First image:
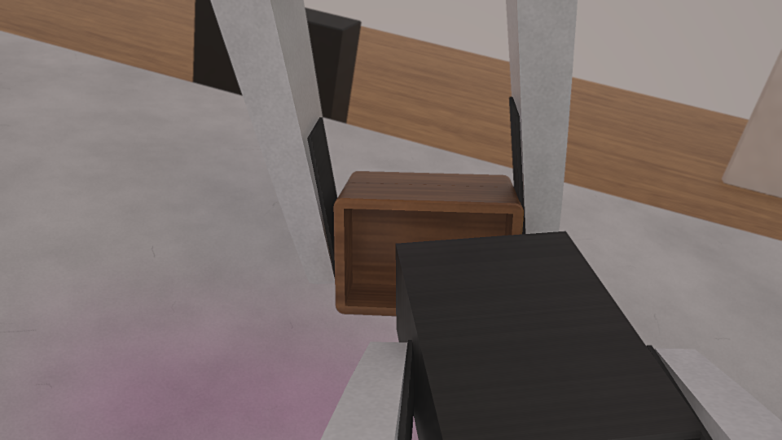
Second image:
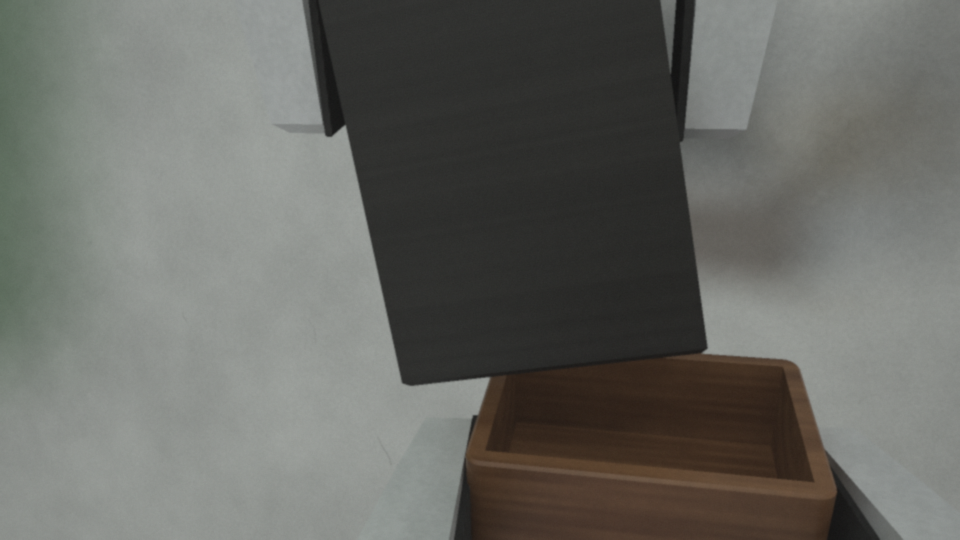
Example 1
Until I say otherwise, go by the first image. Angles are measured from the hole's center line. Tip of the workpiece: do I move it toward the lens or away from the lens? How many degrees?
Away from the lens, 13°
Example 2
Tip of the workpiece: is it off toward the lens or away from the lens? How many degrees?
Toward the lens, 13°
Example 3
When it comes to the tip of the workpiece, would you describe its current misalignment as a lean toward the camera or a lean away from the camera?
Toward
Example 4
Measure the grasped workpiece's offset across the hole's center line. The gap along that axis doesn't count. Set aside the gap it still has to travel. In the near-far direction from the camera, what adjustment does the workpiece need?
Move it nearer the camera.
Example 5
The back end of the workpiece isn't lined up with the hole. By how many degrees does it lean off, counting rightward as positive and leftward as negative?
+10°
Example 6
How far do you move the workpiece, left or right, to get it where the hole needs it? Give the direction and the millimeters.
11.8 mm left
